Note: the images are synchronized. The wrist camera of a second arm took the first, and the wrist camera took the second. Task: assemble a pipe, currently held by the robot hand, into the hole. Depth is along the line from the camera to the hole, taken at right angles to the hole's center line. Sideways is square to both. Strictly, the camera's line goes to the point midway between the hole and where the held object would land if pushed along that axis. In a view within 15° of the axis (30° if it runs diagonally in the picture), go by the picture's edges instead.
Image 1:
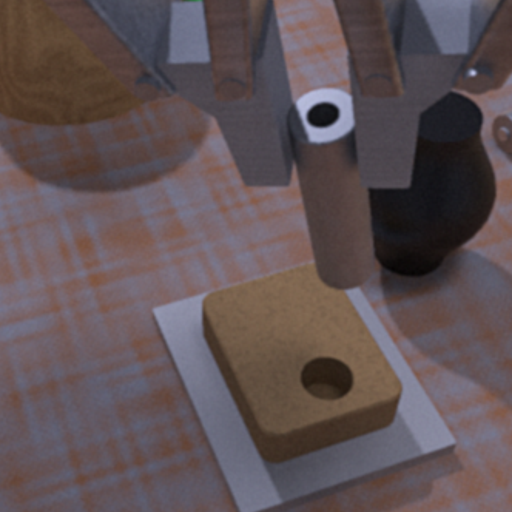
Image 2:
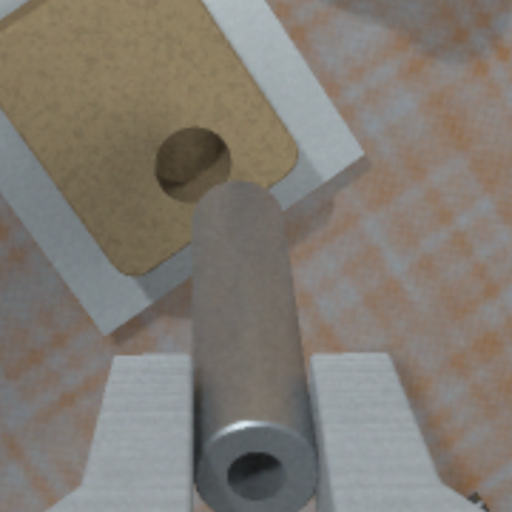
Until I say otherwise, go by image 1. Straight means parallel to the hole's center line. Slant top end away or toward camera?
away
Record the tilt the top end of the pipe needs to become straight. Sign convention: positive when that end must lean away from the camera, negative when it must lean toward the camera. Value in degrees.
11°
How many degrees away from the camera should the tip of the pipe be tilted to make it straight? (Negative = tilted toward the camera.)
-11°
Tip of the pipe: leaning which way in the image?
Right
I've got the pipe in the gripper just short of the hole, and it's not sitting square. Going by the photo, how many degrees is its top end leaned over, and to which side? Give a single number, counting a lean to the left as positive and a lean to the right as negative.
9°
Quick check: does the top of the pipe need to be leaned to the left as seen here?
No.
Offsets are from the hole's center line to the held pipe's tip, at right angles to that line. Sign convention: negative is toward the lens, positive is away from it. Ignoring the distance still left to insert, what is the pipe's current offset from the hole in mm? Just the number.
4
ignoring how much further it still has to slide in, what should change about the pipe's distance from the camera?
make it closer
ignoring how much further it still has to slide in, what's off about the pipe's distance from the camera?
it's too far
